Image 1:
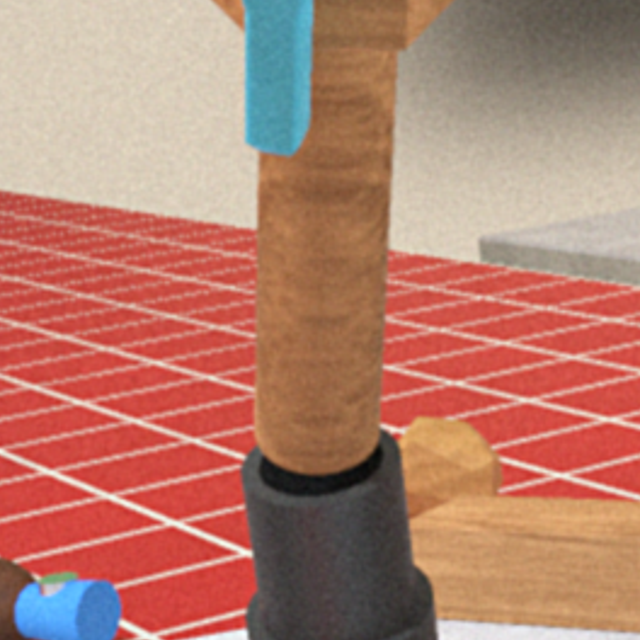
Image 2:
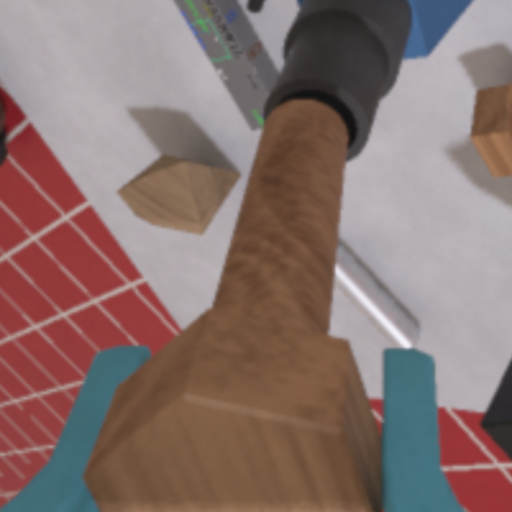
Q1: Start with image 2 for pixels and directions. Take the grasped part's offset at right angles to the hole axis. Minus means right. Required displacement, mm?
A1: -1.0 mm
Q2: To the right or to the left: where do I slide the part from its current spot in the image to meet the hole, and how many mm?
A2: To the right, 1.0 mm
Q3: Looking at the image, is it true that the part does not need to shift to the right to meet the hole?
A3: No
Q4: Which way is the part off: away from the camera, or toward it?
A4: away
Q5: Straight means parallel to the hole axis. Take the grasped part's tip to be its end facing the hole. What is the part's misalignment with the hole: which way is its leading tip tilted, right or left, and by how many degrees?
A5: Left, 5 degrees
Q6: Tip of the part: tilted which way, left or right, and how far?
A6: 5° to the left
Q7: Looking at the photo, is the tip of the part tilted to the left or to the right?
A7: To the left.
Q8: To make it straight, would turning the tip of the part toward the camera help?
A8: Yes
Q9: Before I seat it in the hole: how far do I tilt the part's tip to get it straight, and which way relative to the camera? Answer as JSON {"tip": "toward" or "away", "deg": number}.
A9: {"tip": "toward", "deg": 13}
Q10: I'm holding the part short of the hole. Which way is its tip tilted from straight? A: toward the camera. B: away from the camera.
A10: B
